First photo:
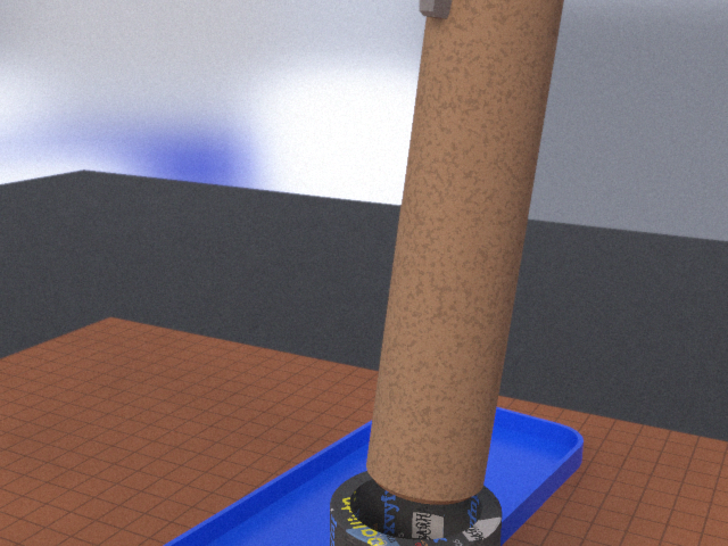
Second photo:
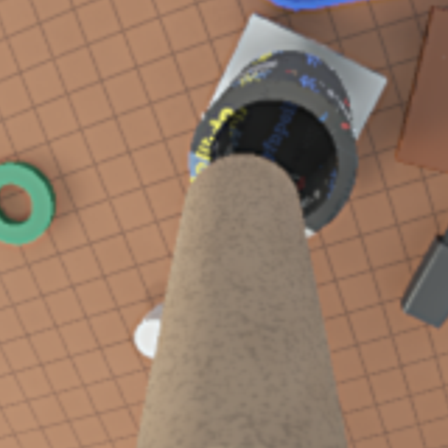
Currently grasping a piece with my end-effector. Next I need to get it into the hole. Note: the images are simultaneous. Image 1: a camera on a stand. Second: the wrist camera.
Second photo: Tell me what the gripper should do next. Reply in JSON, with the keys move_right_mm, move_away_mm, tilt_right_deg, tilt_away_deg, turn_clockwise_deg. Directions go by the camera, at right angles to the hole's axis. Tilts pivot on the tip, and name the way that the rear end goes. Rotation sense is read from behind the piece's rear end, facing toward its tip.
{"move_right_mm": 3.9, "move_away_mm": -10.4, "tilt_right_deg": -6, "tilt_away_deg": -1, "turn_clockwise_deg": 0}
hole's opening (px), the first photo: (415, 503)
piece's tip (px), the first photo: (423, 480)
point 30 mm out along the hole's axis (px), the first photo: (419, 397)
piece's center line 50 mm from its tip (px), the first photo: (453, 284)
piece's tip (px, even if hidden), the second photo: (242, 207)
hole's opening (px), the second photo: (272, 163)
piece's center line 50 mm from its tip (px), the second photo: (242, 291)
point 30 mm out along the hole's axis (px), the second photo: (264, 193)
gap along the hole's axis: 13 mm
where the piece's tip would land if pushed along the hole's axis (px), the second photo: (247, 194)
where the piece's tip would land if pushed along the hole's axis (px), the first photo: (422, 526)
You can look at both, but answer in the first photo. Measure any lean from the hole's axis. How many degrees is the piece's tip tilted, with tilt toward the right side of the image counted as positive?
-6°
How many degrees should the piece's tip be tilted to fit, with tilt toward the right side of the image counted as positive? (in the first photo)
6°
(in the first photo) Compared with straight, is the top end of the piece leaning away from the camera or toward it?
Away
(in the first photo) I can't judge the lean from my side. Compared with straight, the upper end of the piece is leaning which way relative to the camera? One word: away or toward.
away
